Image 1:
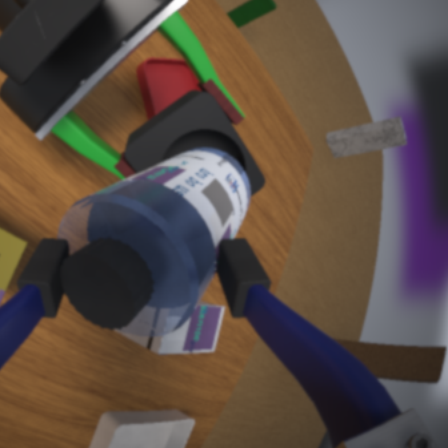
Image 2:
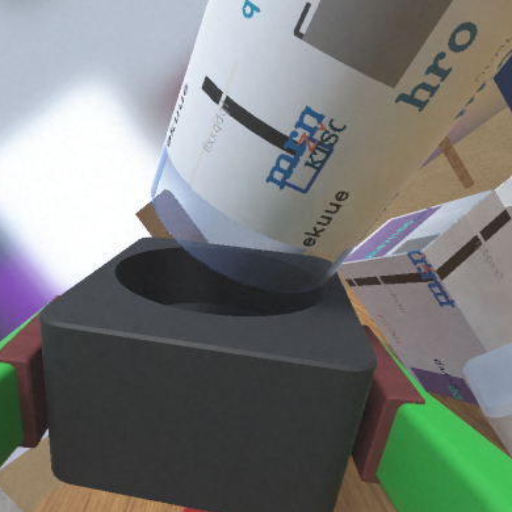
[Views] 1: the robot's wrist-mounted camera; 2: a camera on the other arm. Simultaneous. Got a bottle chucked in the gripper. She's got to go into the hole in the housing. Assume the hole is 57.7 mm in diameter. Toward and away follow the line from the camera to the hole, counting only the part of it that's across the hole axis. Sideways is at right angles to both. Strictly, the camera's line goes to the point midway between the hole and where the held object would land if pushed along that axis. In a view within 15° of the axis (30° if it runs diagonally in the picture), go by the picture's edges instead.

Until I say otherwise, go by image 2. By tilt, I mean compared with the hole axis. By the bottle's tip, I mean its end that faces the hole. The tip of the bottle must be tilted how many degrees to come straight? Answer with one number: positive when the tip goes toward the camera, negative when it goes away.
+21°
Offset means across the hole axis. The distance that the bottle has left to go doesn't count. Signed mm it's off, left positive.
-5.2 mm
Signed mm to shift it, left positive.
5.2 mm
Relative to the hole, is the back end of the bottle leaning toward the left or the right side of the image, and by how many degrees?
Toward the right side, 18 degrees
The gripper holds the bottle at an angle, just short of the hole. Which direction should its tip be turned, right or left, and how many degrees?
Right, 18 degrees
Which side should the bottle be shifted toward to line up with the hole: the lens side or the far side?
the lens side
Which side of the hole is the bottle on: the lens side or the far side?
the far side
